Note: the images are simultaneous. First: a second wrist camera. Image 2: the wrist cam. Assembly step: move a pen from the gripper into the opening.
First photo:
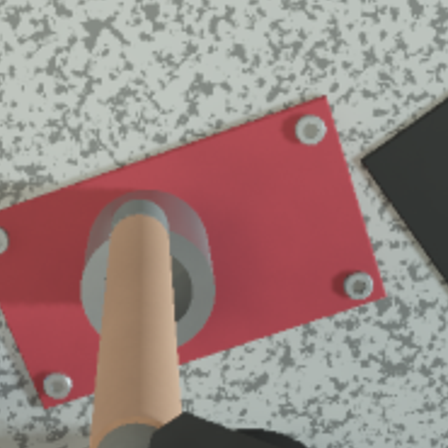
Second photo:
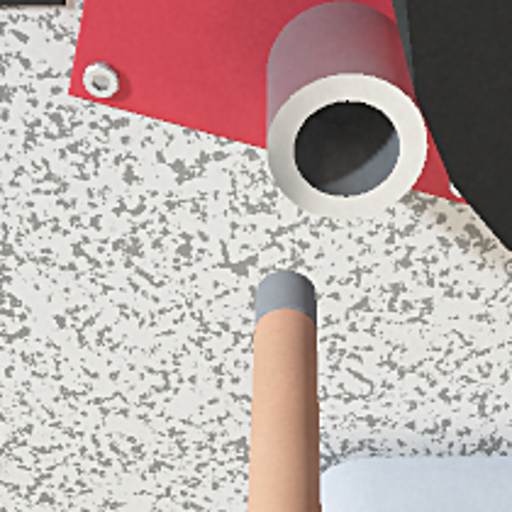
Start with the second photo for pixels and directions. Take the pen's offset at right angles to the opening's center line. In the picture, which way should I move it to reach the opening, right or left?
right
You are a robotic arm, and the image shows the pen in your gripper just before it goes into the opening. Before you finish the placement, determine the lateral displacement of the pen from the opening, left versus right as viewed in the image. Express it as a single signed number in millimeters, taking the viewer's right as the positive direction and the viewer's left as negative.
-11.4 mm
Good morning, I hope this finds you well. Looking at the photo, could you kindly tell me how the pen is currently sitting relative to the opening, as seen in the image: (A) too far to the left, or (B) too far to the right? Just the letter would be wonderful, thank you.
A
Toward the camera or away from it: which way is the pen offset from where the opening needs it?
Away
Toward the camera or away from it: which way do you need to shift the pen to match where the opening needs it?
Toward
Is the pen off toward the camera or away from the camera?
away from the camera
